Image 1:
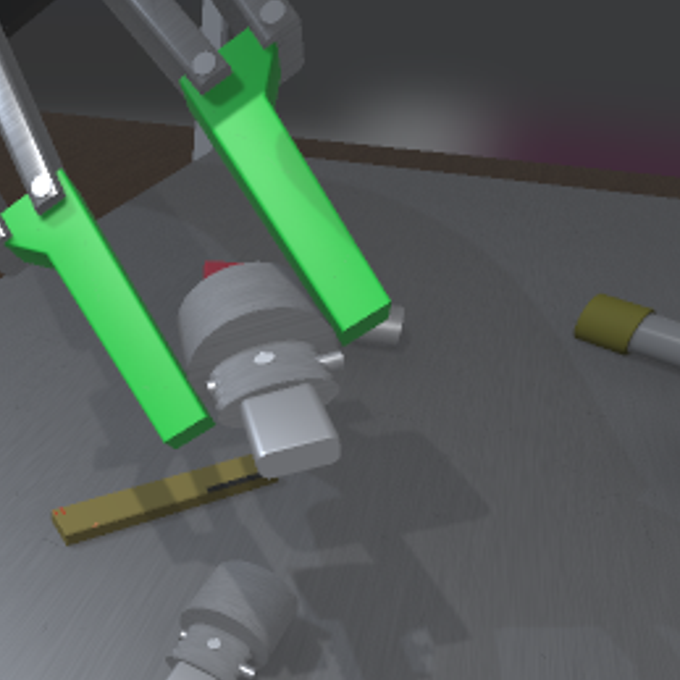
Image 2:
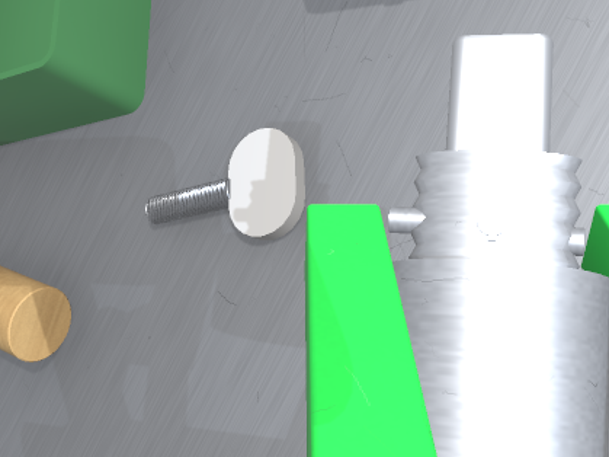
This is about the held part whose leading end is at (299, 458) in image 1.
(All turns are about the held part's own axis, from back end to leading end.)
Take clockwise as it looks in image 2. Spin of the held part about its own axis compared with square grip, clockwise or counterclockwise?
Counterclockwise
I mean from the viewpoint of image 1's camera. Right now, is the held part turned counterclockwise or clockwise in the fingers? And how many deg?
Clockwise, 16.5°
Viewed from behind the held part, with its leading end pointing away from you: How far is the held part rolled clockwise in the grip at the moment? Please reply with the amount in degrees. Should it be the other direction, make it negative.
-16.5
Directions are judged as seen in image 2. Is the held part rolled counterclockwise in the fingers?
Yes
